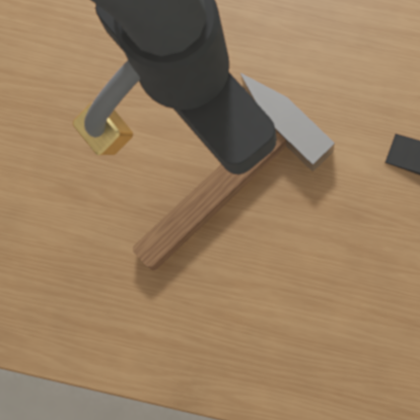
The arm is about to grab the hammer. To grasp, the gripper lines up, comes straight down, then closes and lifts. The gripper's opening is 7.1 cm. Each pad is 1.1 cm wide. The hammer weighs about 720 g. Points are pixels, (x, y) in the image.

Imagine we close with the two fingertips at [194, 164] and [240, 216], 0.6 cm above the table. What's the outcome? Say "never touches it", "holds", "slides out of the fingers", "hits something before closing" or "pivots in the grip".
pivots in the grip
